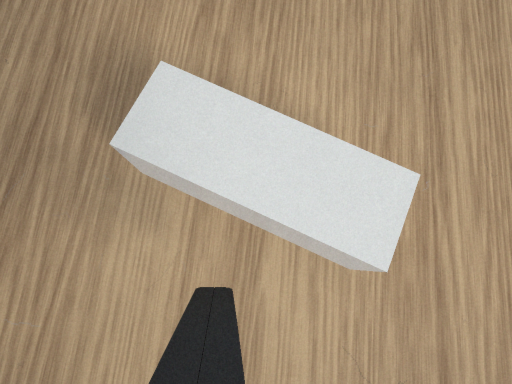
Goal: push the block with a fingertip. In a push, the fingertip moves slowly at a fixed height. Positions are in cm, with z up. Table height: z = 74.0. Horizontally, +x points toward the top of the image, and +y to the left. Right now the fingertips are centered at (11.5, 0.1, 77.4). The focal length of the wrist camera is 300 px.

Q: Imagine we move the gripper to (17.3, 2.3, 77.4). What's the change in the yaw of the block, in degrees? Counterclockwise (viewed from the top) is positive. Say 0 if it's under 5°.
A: -12

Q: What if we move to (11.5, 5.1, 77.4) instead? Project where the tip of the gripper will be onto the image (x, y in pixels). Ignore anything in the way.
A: (77, 292)
